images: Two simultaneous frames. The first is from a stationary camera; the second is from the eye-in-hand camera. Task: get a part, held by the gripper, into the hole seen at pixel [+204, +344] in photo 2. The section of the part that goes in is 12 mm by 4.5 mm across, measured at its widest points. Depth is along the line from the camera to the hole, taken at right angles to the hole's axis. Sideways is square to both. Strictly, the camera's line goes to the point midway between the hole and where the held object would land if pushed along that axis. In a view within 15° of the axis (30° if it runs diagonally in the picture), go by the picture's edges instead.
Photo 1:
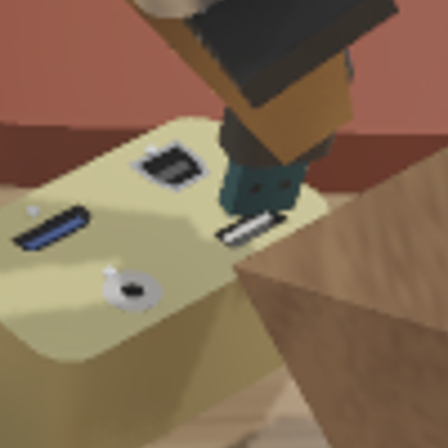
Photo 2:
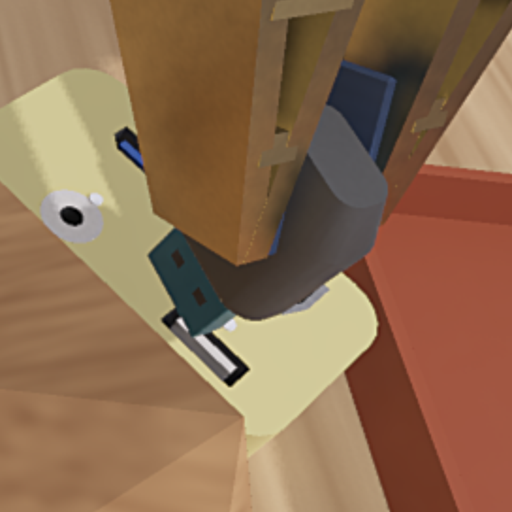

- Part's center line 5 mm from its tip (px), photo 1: [263, 181]
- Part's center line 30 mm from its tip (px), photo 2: [317, 172]
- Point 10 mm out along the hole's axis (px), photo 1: [256, 178]
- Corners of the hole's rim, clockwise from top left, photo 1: [211, 234], [268, 203], [290, 219], [233, 250]
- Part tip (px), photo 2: [182, 291]
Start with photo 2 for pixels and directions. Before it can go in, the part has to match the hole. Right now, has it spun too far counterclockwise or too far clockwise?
clockwise
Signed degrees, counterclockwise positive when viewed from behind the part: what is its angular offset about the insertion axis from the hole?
-17
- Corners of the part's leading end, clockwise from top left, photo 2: [145, 255], [174, 246], [220, 329], [191, 339]
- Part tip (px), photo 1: [255, 205]
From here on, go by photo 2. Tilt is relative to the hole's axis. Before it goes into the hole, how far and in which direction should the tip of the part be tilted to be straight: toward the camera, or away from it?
5° toward the camera
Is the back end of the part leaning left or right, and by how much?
Right, 6°
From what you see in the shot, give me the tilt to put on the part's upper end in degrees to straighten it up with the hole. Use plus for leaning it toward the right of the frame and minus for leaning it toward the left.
-6°
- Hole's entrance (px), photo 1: [251, 226]
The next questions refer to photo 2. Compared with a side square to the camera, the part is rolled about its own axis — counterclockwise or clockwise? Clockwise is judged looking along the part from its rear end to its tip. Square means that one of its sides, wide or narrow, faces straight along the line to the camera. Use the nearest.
Clockwise
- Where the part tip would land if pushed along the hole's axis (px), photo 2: [147, 334]
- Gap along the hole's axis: 11 mm
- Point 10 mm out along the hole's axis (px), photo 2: [239, 306]
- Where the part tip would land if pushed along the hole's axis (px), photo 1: [249, 259]
